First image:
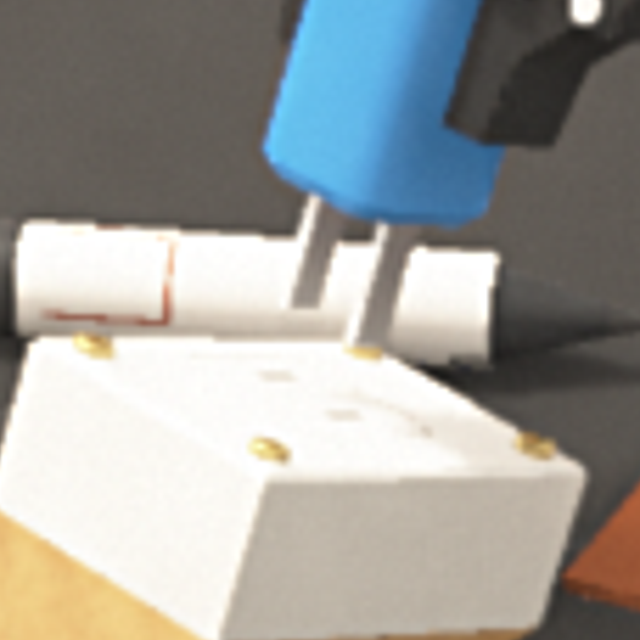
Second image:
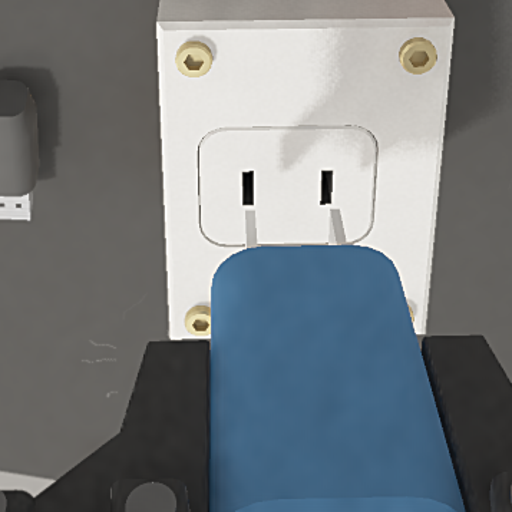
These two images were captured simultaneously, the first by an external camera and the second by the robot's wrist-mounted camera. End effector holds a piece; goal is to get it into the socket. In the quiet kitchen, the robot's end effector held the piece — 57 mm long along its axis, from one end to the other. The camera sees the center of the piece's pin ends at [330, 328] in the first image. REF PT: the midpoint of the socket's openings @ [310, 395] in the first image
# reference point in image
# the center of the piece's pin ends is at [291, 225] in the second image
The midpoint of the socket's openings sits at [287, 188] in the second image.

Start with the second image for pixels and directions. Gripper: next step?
It's lined up and straight, so slide it straight in.
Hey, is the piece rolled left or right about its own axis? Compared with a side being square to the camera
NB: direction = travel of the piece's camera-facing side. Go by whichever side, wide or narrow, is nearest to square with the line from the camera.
Right
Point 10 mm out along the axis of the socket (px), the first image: [331, 325]
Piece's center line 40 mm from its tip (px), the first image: [417, 39]
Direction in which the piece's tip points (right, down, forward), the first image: [-0.30, 0.91, 0.29]
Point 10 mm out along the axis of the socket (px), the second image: [292, 227]
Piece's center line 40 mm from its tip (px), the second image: [320, 454]
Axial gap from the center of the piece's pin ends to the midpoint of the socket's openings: 10 mm
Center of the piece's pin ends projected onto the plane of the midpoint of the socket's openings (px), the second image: [287, 187]
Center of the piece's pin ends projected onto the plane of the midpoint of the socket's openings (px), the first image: [310, 395]
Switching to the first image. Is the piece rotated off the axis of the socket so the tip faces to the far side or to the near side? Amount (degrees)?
0°
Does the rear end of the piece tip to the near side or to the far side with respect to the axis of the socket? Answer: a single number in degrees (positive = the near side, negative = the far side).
0
